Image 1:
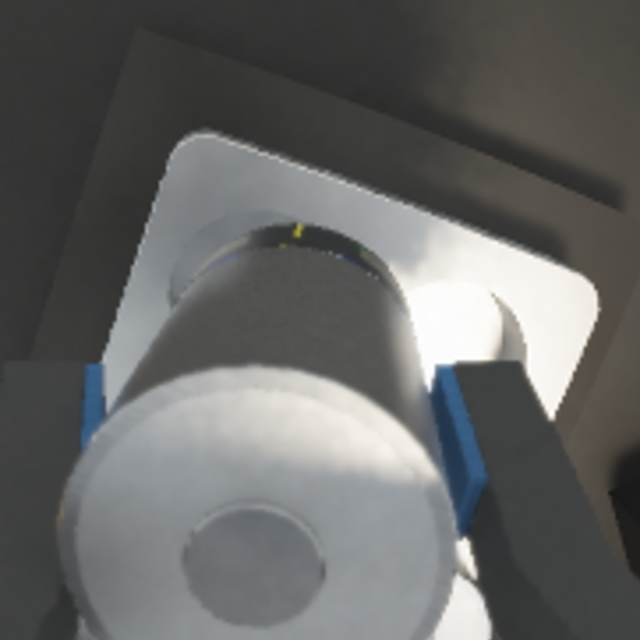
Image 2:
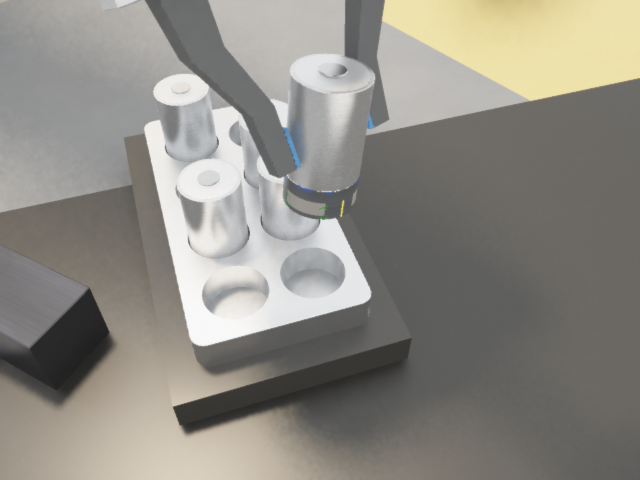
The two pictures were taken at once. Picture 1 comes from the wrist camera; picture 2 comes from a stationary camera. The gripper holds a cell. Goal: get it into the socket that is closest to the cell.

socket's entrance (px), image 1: [256, 296]
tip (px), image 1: [294, 341]
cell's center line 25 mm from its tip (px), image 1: [283, 405]
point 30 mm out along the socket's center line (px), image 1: [265, 335]
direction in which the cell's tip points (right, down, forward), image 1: [0.19, -0.31, 0.93]
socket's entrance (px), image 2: [312, 272]
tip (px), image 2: [318, 196]
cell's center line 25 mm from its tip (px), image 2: [324, 150]
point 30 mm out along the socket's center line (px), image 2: [312, 234]
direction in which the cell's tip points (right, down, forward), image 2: [-0.09, 0.74, 0.66]
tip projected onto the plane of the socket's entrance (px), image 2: [319, 283]
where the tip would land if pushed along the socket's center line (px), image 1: [266, 257]
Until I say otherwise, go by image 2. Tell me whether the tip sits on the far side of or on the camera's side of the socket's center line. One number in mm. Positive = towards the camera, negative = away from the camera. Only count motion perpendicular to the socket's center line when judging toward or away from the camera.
+7.6
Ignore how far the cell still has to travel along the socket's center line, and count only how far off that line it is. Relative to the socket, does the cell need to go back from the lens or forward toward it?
Back from the lens, 7.6 mm.
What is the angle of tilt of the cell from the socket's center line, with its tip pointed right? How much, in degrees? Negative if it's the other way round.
-5
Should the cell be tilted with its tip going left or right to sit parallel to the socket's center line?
right
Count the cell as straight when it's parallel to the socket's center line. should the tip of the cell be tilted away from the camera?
yes
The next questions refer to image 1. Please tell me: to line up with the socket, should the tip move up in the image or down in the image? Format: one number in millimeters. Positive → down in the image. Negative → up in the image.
+8.0
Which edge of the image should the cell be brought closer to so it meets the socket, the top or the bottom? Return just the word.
bottom
